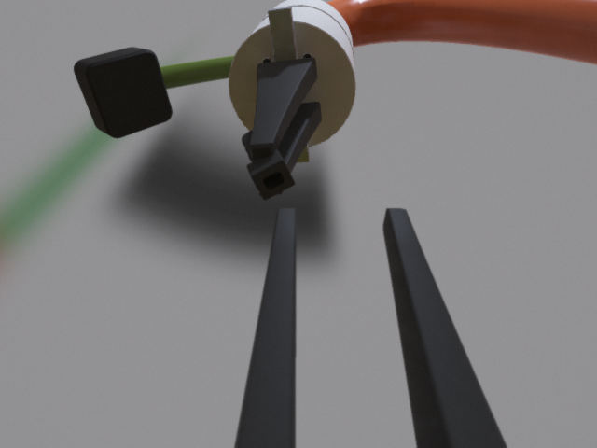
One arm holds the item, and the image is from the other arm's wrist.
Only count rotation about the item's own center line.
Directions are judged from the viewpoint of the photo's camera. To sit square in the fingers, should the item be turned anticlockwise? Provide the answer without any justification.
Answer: No
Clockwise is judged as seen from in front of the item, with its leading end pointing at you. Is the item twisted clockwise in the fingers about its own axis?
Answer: No
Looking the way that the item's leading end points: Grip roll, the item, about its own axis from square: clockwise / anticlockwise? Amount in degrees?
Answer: 16° clockwise
